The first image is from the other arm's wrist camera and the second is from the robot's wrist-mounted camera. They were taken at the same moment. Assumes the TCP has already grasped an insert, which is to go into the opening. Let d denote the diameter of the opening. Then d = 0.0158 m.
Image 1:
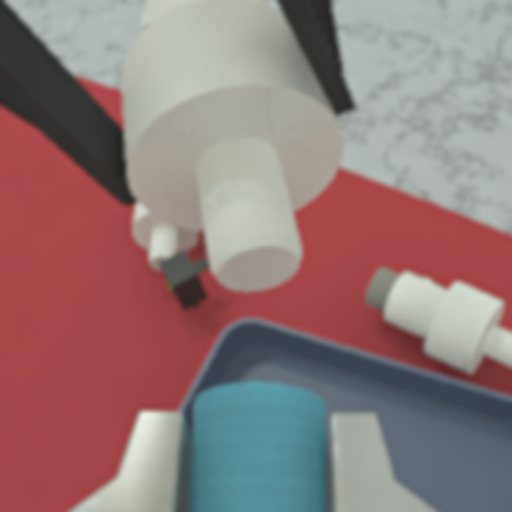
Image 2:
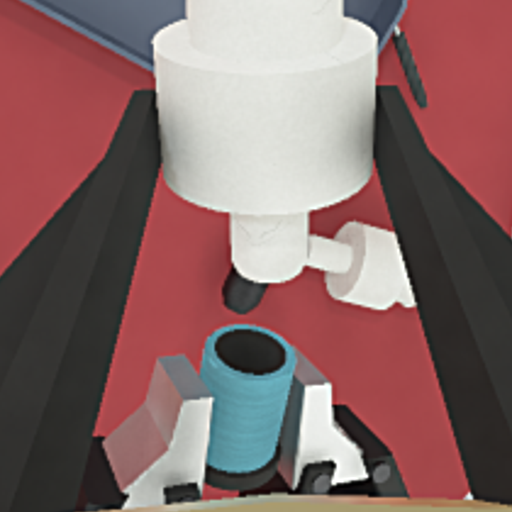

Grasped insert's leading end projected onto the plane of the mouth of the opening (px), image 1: (255, 400)

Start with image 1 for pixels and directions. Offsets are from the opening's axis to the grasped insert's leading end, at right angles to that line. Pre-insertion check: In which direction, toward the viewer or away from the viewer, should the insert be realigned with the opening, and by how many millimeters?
Away from the viewer, 1.5 mm

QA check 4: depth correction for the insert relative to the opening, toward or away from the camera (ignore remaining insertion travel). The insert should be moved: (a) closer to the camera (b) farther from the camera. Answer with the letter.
b
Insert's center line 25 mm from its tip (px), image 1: (235, 156)
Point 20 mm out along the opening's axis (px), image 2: (267, 270)
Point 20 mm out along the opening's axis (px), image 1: (262, 287)
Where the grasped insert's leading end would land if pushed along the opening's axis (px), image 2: (250, 355)
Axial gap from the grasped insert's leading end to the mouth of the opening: 22.5 mm

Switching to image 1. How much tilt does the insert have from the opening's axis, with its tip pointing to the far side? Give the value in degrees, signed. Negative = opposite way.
-2.4

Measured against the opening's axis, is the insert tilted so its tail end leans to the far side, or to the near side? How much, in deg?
2.4° to the far side
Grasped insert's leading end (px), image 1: (258, 269)
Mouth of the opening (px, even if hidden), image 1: (260, 403)

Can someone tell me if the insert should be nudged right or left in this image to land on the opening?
It should be nudged right.

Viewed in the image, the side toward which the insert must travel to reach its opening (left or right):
Right

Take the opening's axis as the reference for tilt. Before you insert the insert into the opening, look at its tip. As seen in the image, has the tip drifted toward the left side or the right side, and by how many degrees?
The right side, 11.6 degrees

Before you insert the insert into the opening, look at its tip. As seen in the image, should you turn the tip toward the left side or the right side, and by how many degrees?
The left side, 11.6 degrees
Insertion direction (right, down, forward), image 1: [0.00, 0.88, -0.48]
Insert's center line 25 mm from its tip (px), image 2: (267, 152)
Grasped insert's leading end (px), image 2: (269, 264)
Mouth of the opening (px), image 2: (250, 351)

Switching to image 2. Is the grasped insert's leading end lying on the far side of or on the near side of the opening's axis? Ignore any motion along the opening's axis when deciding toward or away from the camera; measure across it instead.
Near side
